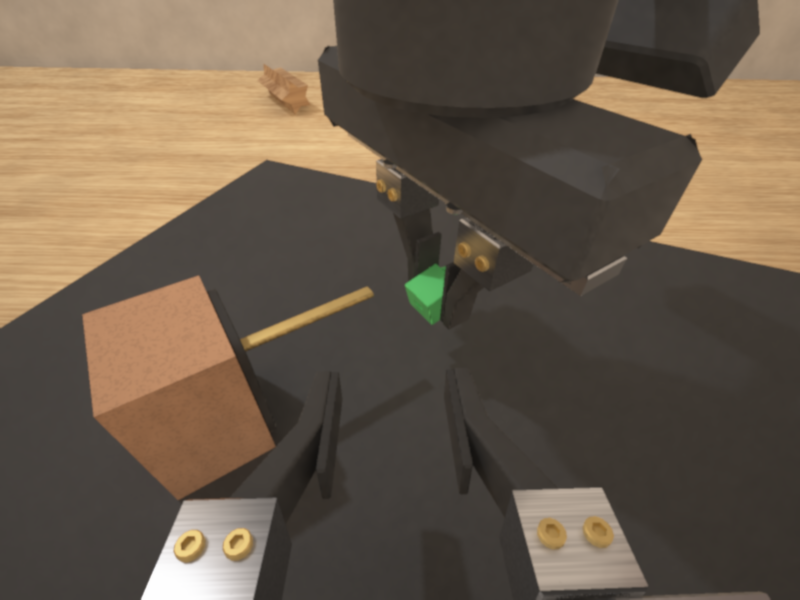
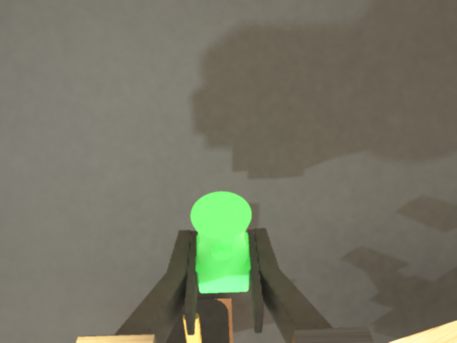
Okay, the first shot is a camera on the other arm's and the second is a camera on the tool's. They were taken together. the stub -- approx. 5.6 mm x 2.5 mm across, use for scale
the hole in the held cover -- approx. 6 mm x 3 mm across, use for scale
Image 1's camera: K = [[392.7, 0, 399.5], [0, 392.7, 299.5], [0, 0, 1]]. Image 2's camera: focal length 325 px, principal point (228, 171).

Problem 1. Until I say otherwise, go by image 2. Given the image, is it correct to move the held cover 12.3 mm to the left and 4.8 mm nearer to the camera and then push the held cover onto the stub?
Not yet. Tilt the held cover's rear end 14° further from the camera, pivoting on its leading end. Then make that move, and slide it straight on.
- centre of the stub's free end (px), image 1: (370, 291)
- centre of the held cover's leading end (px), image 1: (418, 304)
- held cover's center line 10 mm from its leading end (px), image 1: (437, 291)
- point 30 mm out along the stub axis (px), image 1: (430, 266)
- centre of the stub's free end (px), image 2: (191, 316)
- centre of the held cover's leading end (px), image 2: (223, 273)
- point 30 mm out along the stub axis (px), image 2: (183, 259)
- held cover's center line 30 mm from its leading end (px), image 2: (221, 226)
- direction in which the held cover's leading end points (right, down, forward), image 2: [0.01, 0.66, 0.75]
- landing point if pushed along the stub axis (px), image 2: (224, 300)
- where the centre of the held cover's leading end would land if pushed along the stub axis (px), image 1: (386, 319)
